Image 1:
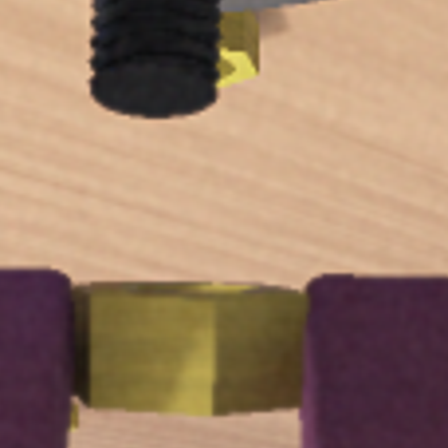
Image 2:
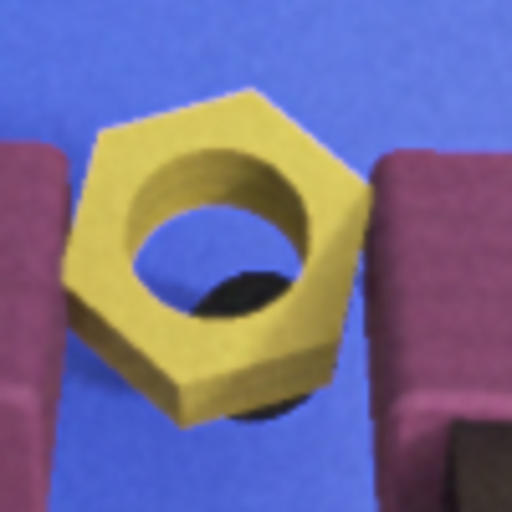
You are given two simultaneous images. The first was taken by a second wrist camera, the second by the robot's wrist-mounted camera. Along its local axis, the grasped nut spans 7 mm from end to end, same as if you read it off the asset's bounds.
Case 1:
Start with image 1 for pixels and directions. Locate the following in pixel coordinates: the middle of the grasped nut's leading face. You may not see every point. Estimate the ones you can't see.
[188, 286]

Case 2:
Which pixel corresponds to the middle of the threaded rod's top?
[154, 97]

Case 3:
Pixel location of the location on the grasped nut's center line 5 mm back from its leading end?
[186, 370]

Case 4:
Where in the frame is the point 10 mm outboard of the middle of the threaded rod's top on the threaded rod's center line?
[150, 261]

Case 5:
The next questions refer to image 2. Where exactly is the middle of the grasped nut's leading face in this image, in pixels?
[216, 287]

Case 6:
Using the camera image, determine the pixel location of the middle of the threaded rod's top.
[258, 344]

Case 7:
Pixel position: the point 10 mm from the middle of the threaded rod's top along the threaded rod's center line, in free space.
[262, 335]

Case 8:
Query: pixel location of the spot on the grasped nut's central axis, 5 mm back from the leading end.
[217, 248]

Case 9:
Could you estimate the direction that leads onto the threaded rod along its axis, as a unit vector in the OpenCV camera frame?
[0.02, 0.06, 1.00]

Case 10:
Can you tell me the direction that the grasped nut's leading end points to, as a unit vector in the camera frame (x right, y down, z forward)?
[0.01, 0.35, 0.94]

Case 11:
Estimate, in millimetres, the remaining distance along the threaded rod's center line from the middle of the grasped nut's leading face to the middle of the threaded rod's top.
10.9 mm

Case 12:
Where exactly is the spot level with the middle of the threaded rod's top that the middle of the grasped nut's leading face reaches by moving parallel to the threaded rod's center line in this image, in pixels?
[216, 302]

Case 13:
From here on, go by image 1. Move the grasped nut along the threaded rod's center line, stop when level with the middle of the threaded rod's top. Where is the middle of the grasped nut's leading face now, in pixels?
[191, 110]

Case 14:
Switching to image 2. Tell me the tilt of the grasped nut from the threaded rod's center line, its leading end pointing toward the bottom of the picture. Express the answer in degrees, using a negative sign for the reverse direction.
17.2

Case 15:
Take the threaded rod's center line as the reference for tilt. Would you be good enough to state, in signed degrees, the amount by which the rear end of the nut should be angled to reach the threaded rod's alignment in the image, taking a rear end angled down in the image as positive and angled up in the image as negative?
+17.2°

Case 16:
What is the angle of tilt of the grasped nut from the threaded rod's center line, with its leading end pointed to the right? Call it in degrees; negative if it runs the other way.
-0.4

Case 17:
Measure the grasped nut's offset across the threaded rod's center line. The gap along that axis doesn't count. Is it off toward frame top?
Yes

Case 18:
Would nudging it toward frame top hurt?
Yes
